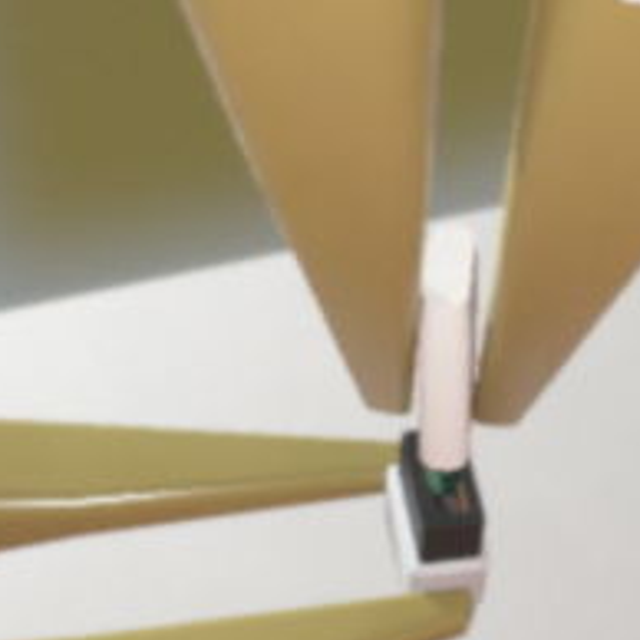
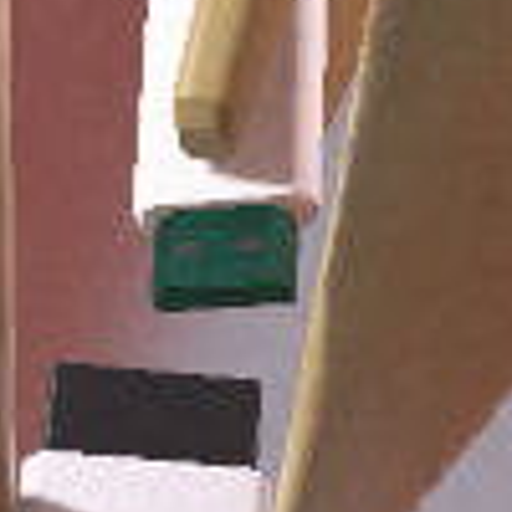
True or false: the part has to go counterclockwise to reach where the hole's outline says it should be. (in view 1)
True.
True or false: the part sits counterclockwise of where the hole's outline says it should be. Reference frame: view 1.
False.
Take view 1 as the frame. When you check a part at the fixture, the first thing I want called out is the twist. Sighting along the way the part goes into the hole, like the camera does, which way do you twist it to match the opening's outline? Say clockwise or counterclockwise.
counterclockwise
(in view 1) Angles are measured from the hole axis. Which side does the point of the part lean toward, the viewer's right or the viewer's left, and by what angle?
The viewer's right, 4°
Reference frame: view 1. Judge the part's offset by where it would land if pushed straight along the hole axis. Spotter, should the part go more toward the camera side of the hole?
No
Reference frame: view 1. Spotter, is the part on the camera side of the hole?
Yes
